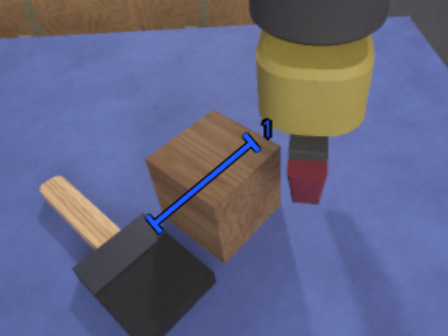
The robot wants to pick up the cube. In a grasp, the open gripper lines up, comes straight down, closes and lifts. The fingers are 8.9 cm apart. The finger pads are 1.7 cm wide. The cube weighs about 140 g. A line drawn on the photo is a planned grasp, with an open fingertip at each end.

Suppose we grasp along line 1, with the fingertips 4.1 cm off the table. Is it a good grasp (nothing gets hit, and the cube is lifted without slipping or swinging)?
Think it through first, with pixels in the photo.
Open fingertips: (154, 224) and (251, 142)
Way in: clear.
The fingers overlap it by 2.0 cm from their tips.
Width at the pads: 6.1 cm
Once gripped, the pads press on it head-on.
Weight: about 140 g
Center of mass: (218, 183), 0.2 cm horizontally from the middle of where it's gripped
The pads can hold that.
Answer: Yes.
